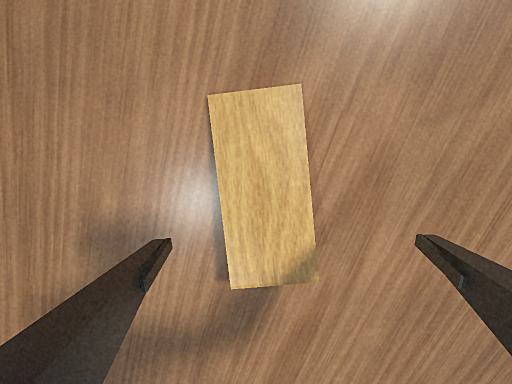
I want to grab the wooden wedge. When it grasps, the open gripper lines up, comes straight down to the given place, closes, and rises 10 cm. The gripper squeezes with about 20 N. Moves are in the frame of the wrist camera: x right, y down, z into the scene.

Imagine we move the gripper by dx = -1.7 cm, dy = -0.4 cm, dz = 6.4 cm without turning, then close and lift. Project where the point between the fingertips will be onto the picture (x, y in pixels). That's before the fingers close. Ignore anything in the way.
(250, 215)

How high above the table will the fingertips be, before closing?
1.4 cm

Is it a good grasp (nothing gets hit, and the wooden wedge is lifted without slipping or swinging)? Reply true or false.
true

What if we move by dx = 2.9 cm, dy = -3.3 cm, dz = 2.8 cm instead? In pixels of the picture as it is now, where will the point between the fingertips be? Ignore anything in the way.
(344, 161)

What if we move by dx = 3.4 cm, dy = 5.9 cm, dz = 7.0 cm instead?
(331, 315)

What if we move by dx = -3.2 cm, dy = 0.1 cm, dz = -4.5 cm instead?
(169, 282)

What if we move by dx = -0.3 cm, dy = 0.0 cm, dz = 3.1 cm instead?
(276, 230)
